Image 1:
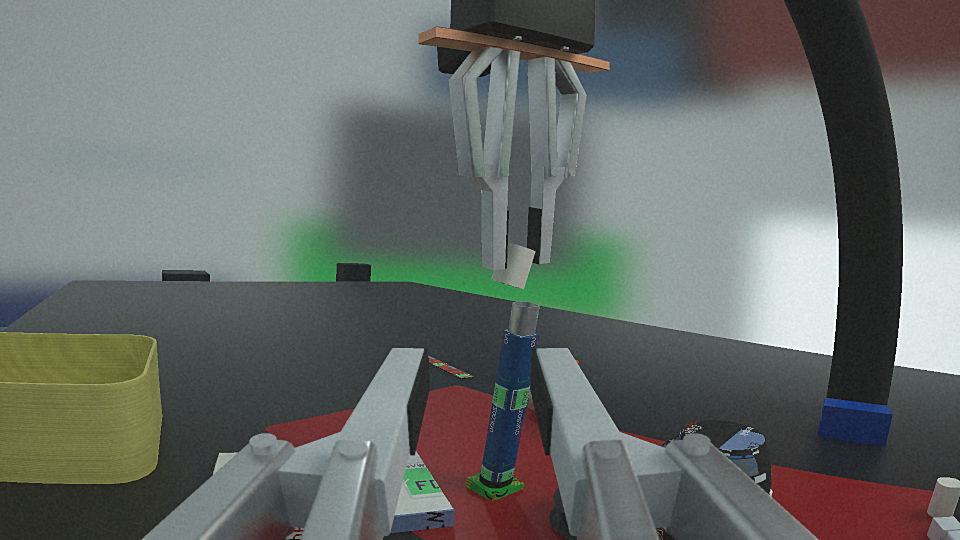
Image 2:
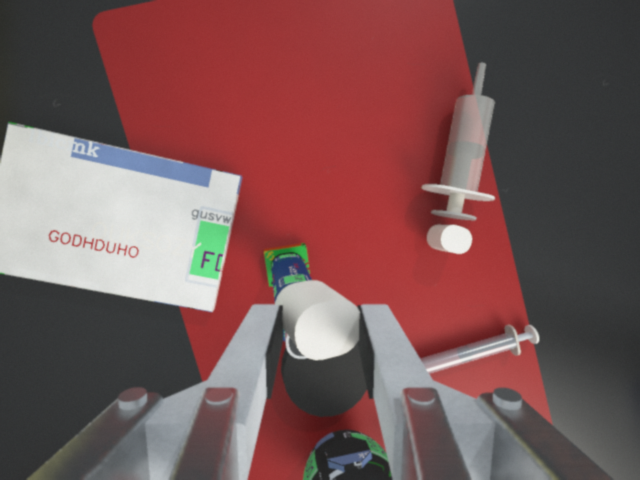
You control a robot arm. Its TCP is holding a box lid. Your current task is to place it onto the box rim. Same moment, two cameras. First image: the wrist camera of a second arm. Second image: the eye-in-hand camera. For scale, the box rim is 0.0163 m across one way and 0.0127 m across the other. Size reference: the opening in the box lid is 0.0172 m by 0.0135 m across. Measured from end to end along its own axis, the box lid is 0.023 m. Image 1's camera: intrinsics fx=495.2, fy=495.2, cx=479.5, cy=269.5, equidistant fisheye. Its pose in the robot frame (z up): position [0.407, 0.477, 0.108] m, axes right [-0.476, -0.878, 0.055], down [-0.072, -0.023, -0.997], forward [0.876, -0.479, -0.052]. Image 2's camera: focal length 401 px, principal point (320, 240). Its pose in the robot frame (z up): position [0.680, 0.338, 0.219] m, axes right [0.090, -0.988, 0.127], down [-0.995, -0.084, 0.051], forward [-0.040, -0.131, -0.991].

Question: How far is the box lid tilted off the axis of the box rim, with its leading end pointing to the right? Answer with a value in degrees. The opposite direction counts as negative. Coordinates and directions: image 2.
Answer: -12

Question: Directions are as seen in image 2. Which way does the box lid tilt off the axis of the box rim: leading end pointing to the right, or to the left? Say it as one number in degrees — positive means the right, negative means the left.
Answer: -12

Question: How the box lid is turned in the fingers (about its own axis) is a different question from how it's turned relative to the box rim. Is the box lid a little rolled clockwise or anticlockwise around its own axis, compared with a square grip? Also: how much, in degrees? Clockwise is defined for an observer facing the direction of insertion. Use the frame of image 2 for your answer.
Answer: Anticlockwise, 4°

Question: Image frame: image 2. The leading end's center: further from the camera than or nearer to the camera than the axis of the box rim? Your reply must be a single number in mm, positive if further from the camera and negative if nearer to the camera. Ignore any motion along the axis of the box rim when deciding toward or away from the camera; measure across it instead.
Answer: -16.5
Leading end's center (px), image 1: (507, 284)
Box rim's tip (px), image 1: (526, 304)
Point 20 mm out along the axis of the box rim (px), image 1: (531, 269)
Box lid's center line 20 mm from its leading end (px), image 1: (517, 251)
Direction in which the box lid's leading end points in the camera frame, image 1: [-0.30, 0.96, 0.01]
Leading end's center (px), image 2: (304, 305)
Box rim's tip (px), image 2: (308, 341)
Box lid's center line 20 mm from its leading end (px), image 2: (325, 325)
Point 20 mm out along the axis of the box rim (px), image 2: (315, 367)
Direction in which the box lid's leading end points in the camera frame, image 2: [-0.35, -0.15, 0.93]
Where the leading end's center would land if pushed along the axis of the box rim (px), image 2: (302, 298)
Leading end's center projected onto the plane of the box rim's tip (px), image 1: (505, 297)

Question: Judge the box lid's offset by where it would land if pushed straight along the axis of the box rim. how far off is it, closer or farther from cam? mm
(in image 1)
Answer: farther, 11.3 mm
